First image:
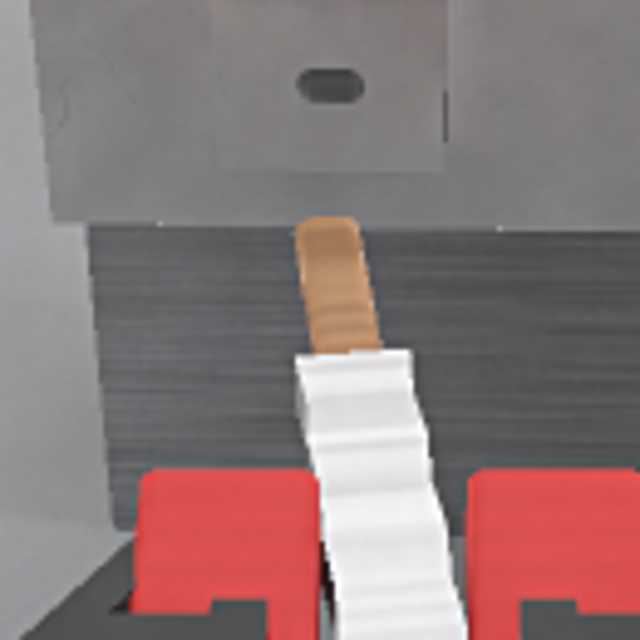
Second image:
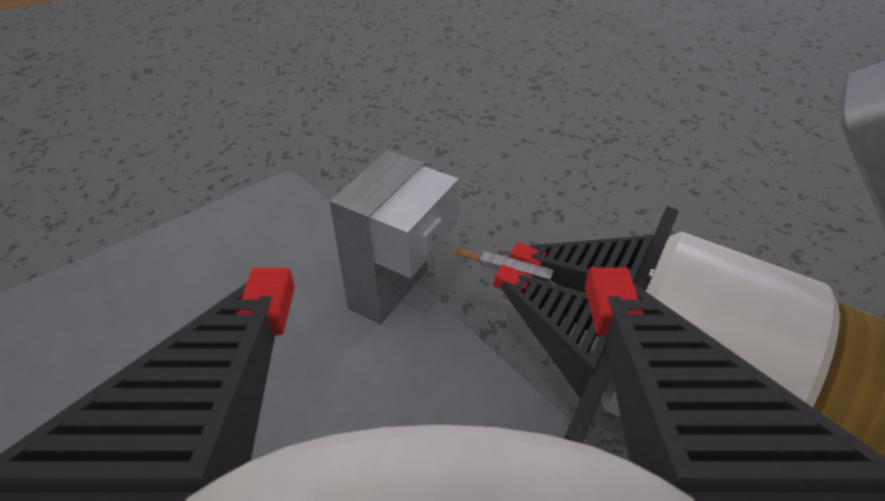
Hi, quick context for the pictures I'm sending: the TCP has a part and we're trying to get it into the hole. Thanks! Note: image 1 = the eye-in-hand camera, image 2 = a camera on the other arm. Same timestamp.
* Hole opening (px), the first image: (330, 86)
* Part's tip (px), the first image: (326, 231)
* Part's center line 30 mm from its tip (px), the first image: (391, 597)
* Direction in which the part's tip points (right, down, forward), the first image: [-0.12, -0.63, 0.77]
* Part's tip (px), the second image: (453, 250)
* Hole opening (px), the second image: (434, 237)
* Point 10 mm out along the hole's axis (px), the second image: (453, 245)
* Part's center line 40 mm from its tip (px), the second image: (540, 274)
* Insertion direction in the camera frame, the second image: [-0.86, -0.35, 0.37]
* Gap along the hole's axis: 0.99 cm
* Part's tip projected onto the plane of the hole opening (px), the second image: (434, 242)
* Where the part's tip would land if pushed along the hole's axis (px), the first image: (333, 133)
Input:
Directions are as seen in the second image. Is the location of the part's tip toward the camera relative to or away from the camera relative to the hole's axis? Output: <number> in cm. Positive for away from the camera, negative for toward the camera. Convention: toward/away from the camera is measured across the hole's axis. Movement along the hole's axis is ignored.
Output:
0.25
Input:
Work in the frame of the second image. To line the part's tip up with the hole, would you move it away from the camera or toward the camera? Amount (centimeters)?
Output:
Toward, 0.25 cm
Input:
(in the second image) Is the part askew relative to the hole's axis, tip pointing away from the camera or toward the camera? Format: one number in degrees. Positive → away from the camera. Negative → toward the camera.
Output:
-6
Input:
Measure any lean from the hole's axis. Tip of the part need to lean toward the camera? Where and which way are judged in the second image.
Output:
No
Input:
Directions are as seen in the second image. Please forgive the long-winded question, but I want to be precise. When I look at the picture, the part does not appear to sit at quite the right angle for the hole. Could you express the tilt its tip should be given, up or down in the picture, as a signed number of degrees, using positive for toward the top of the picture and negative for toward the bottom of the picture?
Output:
+6°
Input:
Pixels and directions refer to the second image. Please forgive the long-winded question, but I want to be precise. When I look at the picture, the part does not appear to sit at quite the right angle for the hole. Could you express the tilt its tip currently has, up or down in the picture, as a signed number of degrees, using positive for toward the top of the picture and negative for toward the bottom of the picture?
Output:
-6°
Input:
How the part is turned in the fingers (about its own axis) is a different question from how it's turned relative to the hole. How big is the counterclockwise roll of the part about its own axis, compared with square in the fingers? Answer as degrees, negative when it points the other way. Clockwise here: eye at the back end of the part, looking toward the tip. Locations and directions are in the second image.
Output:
0
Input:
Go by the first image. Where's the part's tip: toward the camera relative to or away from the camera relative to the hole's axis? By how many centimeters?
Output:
Away, 0.33 cm
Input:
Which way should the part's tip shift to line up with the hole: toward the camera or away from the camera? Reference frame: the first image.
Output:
Toward
